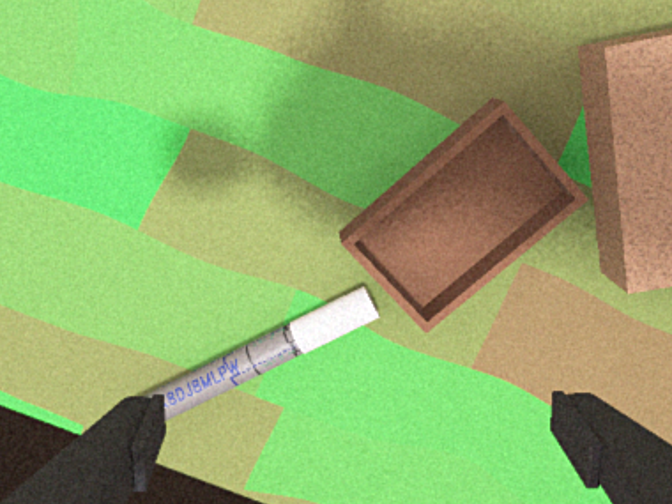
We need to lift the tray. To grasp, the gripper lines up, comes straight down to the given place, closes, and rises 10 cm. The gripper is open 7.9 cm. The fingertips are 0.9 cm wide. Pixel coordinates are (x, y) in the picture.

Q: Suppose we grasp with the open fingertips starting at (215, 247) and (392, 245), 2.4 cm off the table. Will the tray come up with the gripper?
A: No.
